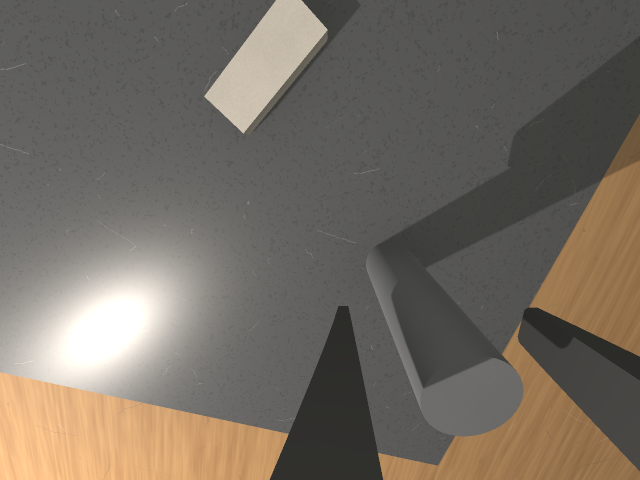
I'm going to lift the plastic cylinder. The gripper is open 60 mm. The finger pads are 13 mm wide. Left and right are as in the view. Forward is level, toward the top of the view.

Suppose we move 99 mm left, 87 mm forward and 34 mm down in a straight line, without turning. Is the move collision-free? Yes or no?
Yes
